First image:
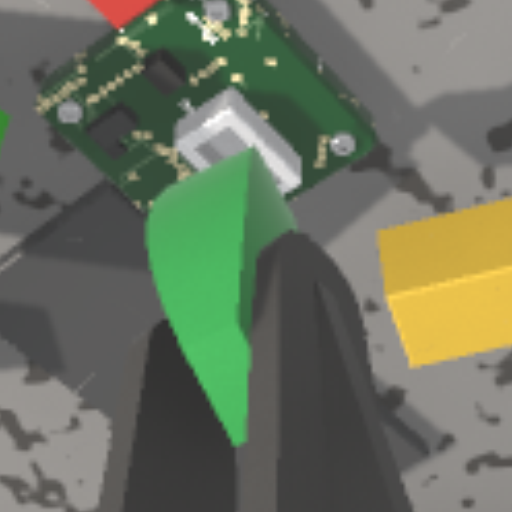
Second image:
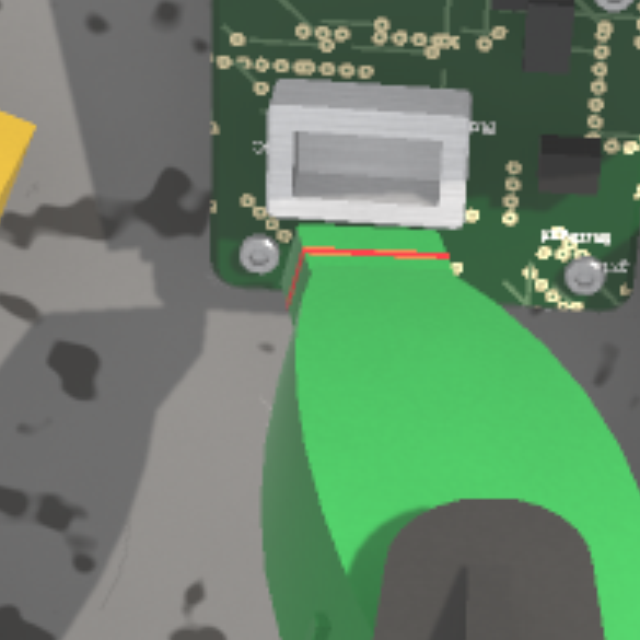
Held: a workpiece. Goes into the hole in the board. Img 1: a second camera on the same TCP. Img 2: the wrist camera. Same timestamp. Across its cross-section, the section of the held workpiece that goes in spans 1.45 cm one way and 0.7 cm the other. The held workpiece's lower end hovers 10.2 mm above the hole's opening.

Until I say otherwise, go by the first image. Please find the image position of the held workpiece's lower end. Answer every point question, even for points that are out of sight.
(256, 190)
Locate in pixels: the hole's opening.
(239, 165)
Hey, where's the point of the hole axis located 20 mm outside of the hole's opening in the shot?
(237, 242)
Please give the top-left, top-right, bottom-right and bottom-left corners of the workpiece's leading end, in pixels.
(219, 162), (255, 145), (293, 217), (257, 234)
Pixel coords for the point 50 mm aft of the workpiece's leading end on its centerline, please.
(243, 318)
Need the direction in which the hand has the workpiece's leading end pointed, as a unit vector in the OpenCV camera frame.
[0.04, -0.13, 0.99]
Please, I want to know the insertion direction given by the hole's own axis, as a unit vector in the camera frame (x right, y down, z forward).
[0.01, -0.46, 0.89]
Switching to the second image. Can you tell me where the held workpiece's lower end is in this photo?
(358, 253)
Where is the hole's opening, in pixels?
(366, 169)
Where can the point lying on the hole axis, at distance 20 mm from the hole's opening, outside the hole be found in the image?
(350, 269)
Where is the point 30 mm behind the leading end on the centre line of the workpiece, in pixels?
(434, 481)
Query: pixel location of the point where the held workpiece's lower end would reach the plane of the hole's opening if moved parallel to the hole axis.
(366, 203)
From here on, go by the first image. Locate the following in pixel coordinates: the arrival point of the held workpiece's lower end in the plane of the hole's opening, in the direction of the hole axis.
(256, 153)
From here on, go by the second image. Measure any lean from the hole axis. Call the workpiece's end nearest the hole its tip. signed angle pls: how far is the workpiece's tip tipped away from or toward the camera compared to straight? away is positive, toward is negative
-10°
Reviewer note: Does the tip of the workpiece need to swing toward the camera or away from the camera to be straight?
The tip needs to swing 10° away from the camera.
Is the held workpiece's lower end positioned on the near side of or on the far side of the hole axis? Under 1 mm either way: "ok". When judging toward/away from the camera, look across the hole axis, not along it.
far side
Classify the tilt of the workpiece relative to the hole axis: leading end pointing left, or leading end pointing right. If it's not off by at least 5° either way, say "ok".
left
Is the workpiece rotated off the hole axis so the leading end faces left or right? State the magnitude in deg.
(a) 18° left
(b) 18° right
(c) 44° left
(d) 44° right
a
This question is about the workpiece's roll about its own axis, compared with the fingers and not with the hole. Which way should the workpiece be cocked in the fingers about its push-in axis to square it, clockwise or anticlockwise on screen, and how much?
anticlockwise, 14°
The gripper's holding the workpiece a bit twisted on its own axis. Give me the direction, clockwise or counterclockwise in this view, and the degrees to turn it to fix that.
Counterclockwise, 14°
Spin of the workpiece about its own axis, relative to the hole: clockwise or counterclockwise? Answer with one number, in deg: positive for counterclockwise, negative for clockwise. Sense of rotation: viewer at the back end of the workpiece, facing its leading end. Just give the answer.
-11
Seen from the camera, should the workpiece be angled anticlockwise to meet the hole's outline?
Yes
